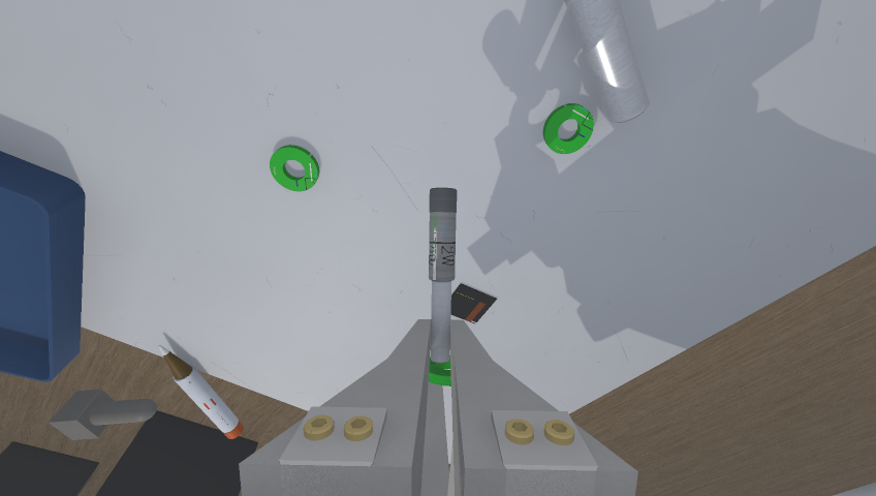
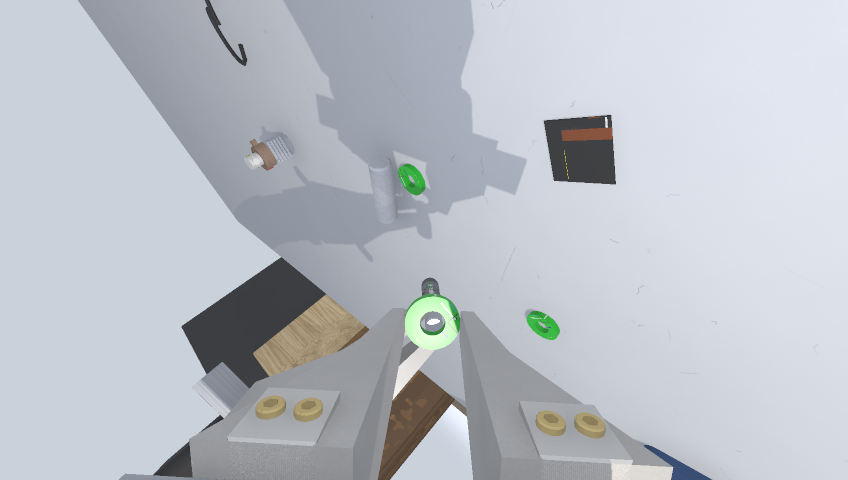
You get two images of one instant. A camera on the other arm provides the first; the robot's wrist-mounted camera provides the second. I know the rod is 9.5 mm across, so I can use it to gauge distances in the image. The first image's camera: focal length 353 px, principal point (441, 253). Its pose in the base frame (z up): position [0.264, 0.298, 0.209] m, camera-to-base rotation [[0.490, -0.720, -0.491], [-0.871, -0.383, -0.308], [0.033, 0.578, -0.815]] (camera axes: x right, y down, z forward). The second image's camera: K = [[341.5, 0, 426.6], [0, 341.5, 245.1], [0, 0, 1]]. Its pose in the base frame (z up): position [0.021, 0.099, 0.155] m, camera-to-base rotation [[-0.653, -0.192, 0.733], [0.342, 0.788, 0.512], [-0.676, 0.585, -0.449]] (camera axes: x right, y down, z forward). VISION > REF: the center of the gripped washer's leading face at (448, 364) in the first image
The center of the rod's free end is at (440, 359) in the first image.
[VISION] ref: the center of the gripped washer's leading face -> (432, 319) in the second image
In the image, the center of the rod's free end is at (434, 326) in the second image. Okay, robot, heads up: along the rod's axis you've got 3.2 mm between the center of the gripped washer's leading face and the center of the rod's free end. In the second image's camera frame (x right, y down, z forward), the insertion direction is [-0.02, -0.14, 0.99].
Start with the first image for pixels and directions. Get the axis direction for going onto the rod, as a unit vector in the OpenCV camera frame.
[0.02, -1.00, -0.08]
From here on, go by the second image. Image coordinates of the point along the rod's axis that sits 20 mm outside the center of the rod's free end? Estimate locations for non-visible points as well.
(436, 342)
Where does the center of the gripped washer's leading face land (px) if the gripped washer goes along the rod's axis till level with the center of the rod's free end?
(432, 317)
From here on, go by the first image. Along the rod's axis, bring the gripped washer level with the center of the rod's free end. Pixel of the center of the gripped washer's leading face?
(449, 358)
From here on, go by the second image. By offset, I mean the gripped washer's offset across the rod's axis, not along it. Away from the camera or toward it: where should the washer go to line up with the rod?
Away from it
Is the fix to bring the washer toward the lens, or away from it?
Away from the lens, 4.8 mm.
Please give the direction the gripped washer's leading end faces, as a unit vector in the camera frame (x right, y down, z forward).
[-0.03, -0.16, 0.99]
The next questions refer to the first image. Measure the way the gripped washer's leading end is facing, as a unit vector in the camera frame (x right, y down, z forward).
[0.04, -1.00, -0.07]
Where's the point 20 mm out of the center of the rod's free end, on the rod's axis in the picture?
(439, 399)
